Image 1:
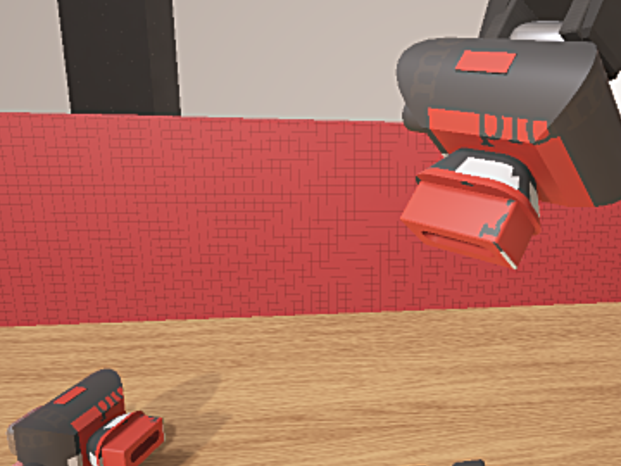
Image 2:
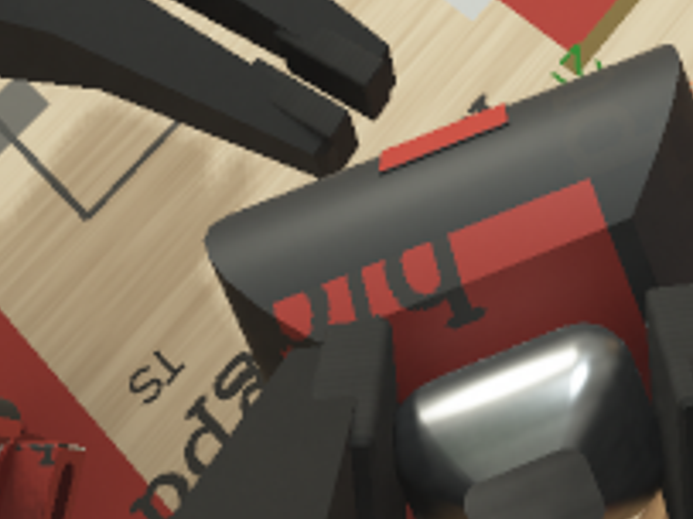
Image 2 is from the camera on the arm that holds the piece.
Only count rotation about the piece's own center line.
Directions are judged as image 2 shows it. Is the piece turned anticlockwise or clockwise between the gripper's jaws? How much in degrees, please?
16° anticlockwise
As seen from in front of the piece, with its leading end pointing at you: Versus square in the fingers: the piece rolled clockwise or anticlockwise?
clockwise
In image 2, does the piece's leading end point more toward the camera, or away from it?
away
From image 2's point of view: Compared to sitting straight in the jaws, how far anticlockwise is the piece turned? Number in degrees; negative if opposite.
16
